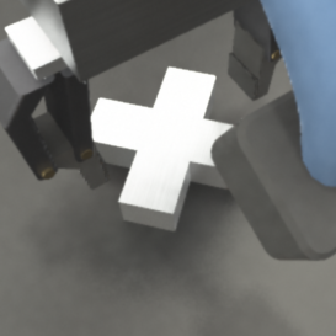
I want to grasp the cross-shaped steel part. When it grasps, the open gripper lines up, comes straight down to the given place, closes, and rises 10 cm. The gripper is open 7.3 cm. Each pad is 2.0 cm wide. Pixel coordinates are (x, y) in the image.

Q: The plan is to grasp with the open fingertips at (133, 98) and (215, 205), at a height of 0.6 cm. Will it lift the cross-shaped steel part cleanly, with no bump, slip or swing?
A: Yes
